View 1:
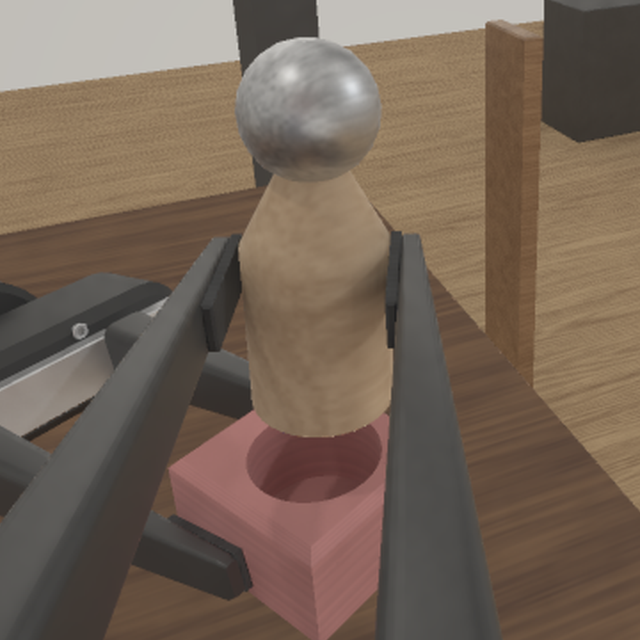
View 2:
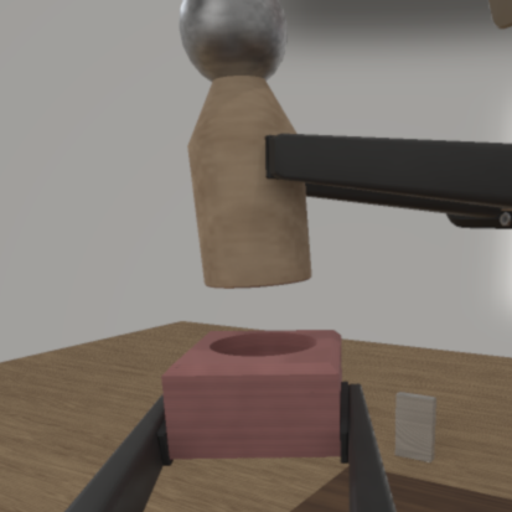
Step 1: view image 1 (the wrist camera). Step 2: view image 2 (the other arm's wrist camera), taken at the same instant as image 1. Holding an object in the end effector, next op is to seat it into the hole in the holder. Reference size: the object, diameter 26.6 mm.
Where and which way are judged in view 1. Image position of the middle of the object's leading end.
(323, 394)
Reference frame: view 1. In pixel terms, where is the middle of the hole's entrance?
(314, 452)
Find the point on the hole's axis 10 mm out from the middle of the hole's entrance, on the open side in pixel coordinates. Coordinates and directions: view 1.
(310, 412)
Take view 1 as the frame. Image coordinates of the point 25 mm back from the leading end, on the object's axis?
(317, 277)
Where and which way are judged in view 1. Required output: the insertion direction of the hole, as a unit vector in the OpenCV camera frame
[0.02, 0.91, 0.41]
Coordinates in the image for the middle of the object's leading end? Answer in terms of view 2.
(259, 281)
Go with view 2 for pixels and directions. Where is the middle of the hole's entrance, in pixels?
(264, 343)
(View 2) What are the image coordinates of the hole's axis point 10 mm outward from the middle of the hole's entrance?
(262, 303)
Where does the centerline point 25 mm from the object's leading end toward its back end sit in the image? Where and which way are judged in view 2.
(248, 175)
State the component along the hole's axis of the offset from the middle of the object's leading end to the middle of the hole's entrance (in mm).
15.2
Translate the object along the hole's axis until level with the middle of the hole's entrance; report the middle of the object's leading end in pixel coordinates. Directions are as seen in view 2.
(262, 340)
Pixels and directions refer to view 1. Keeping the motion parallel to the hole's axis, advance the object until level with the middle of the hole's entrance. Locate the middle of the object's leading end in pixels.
(329, 456)
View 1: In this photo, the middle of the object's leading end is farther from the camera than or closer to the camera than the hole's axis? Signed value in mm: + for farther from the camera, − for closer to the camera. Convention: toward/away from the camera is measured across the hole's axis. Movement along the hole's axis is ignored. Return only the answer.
-1.8
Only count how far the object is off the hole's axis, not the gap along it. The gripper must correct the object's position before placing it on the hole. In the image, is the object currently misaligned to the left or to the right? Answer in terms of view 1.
To the right
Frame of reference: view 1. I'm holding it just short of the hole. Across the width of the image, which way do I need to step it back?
To the left.
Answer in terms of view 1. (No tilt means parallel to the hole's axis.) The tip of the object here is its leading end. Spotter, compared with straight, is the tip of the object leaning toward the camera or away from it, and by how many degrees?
Toward the camera, 1.6°
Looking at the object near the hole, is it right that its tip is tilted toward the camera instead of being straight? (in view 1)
Yes
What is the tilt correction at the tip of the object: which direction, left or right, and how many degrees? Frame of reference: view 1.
Right, 2.0°
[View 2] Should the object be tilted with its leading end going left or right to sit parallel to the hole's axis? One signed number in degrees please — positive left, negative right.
2.5
